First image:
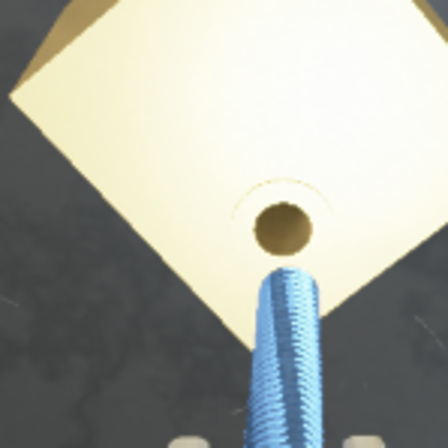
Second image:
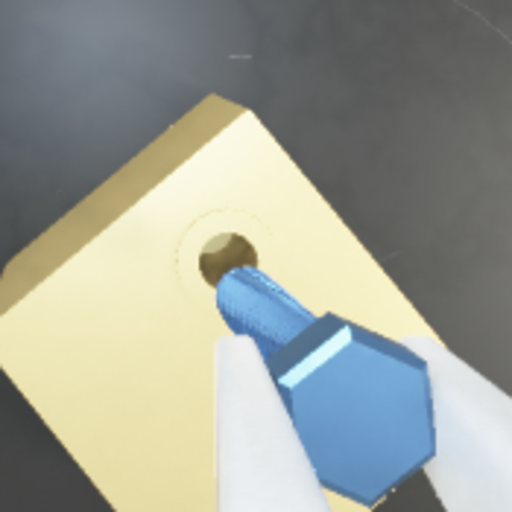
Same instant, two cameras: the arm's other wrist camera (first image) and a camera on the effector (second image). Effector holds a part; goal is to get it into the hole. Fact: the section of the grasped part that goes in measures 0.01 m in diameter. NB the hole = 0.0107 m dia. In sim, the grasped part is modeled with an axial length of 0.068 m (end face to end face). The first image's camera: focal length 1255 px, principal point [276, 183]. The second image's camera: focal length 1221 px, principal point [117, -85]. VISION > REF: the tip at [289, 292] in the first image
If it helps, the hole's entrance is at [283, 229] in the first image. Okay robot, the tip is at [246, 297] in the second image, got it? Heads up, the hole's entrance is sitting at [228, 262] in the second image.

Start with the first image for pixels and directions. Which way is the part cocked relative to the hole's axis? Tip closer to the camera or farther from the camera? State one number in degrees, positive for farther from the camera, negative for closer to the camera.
-1
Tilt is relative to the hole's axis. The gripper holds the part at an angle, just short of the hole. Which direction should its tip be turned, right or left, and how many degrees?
Left, 3 degrees
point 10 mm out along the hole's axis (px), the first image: [284, 251]
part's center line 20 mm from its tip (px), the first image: [286, 356]
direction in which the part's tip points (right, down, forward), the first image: [0.03, -0.37, 0.93]
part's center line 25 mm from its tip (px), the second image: [277, 331]
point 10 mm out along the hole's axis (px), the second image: [234, 272]
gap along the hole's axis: 27.5 mm
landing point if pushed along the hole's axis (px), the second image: [227, 265]
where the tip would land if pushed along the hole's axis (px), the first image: [284, 226]
